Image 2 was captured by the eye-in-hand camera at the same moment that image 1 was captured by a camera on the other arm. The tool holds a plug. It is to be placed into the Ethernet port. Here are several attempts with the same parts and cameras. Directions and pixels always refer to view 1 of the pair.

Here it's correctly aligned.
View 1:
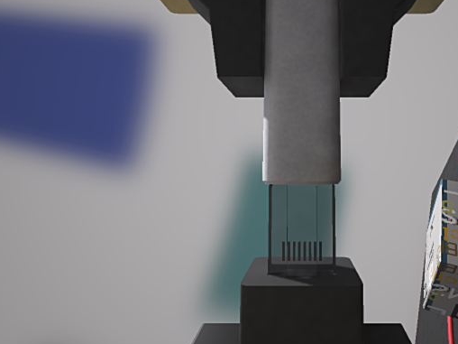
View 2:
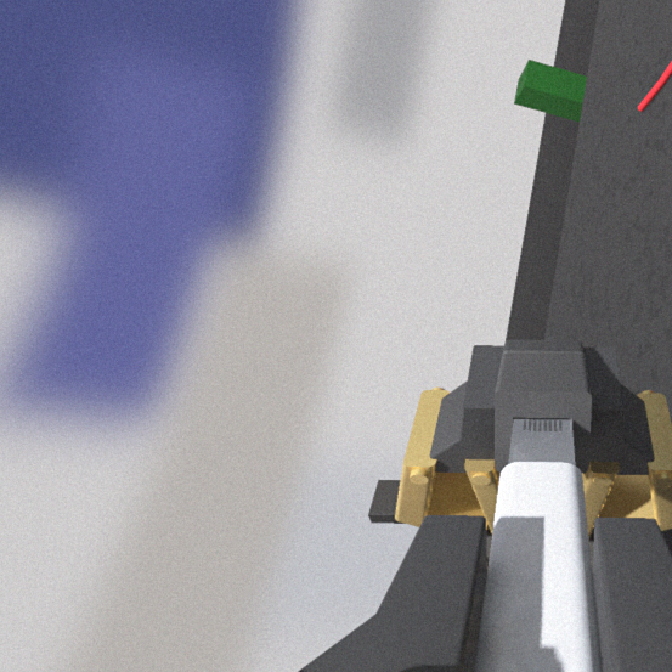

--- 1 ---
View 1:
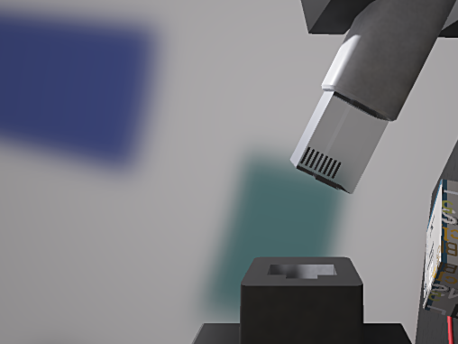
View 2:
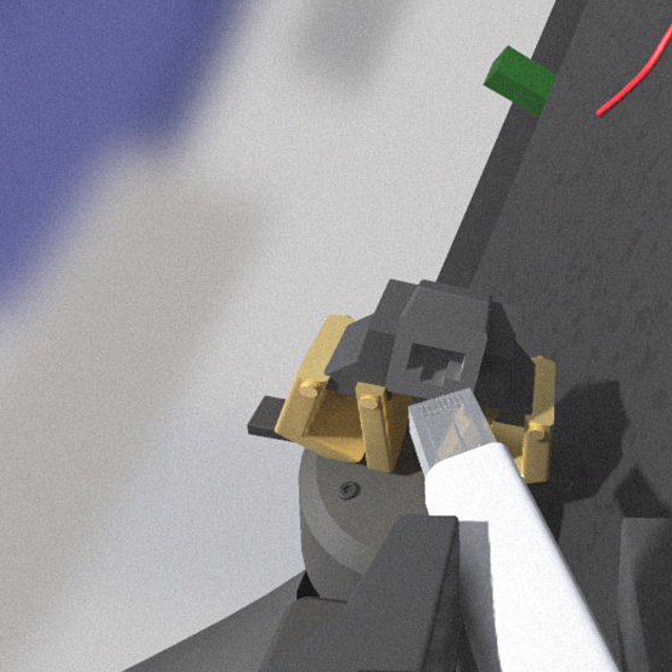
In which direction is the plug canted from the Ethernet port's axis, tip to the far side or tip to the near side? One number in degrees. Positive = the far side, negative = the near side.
7

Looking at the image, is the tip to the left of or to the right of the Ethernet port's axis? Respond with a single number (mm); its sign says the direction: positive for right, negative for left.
3.3

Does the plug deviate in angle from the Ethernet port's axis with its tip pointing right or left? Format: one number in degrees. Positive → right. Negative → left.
-27

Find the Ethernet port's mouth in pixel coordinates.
[301, 269]

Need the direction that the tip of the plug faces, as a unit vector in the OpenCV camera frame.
[-0.45, 0.89, 0.00]

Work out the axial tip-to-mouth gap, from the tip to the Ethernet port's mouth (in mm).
16.3 mm

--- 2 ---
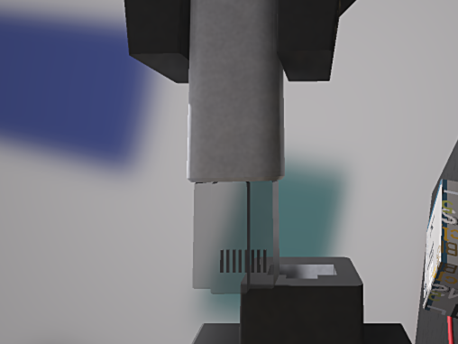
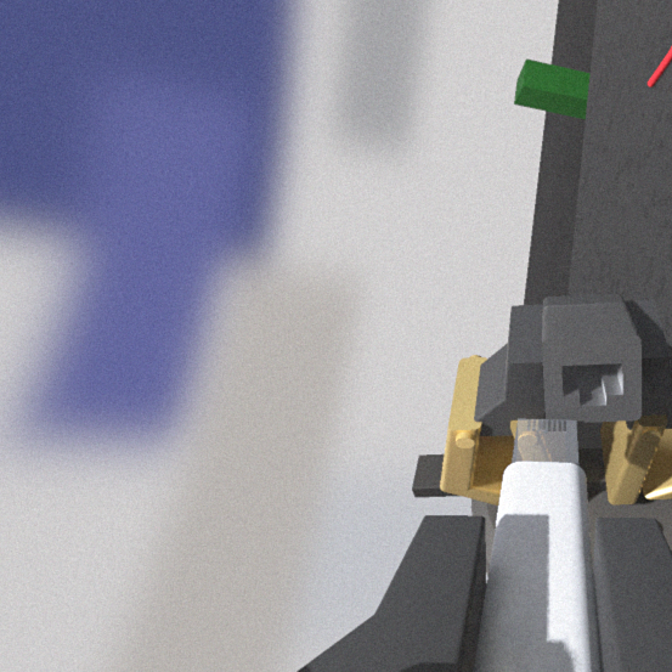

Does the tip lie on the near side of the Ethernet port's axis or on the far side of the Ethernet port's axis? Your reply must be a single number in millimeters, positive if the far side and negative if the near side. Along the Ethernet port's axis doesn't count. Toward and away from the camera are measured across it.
-10.0

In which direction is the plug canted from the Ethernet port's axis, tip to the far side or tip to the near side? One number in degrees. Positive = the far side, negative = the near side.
0

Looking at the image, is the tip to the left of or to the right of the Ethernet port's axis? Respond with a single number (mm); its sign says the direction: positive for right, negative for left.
-10.3

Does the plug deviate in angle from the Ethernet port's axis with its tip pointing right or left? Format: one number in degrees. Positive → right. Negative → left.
1

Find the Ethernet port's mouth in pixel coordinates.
[301, 269]

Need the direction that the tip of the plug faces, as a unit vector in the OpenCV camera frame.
[0.02, 0.99, -0.13]

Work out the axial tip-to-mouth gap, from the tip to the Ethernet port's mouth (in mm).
0.9 mm

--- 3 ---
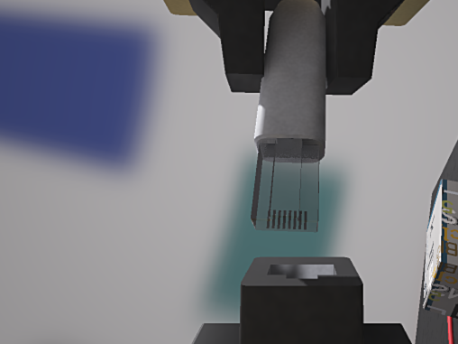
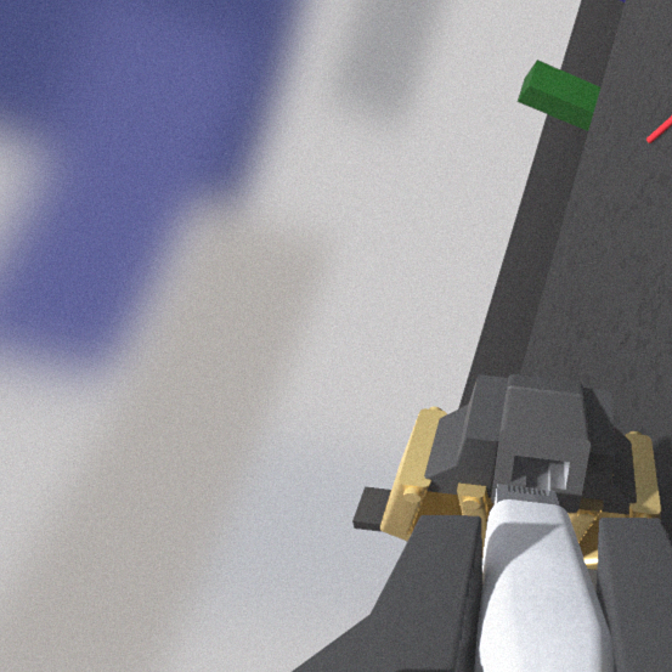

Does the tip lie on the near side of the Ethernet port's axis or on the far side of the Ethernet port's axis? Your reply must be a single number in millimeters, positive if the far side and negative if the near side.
-1.5

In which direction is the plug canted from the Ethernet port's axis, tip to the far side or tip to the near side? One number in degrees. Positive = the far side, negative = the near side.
-24

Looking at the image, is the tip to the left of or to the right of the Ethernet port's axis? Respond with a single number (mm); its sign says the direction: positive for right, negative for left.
-3.0

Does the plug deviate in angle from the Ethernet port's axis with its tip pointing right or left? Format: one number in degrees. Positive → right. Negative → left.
-3

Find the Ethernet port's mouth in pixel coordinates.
[301, 269]

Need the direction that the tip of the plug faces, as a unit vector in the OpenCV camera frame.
[-0.04, 0.85, -0.52]

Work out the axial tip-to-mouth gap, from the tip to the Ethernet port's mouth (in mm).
7.6 mm
